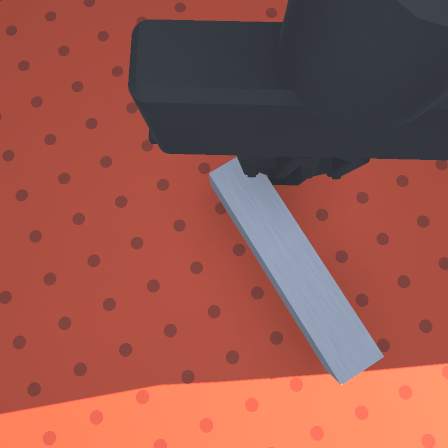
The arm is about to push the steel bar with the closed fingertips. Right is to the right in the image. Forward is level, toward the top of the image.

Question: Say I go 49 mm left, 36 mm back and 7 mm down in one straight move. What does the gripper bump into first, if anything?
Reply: The steel bar
